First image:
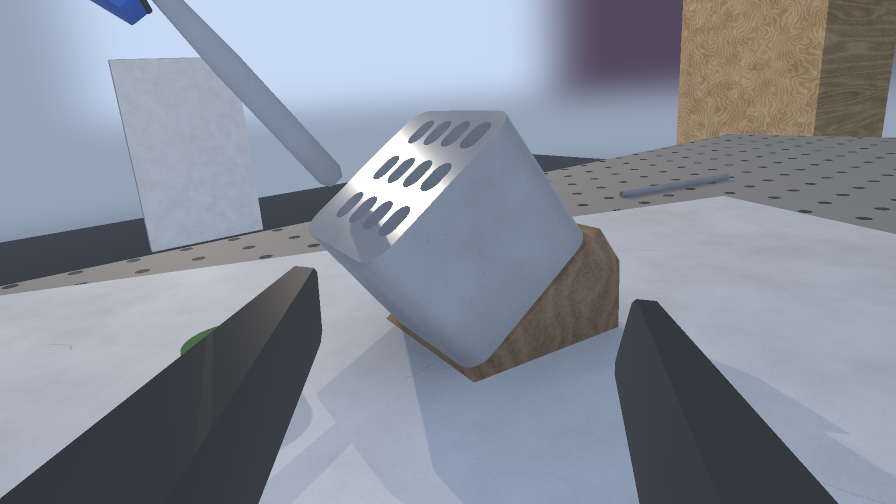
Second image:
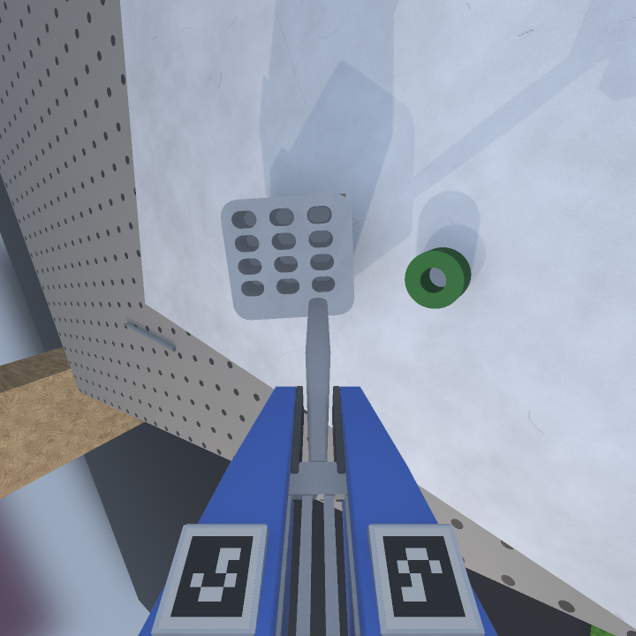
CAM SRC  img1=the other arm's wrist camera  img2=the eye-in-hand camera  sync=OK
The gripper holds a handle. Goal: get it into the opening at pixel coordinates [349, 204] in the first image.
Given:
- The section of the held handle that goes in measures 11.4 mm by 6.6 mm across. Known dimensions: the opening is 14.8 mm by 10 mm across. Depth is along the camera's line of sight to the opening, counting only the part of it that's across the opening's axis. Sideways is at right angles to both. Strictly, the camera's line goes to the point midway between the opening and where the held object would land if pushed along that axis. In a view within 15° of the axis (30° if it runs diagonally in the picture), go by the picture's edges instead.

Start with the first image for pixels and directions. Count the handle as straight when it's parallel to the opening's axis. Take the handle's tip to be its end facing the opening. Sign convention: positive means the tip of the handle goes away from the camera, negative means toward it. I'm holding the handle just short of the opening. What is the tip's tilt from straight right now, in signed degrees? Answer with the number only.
-7.6
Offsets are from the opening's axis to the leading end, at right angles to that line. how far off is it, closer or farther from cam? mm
farther, 8.9 mm
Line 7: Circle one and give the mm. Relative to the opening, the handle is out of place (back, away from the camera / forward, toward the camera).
Back, away from the camera, 8.9 mm
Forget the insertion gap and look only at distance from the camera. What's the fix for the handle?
Move it toward the camera.
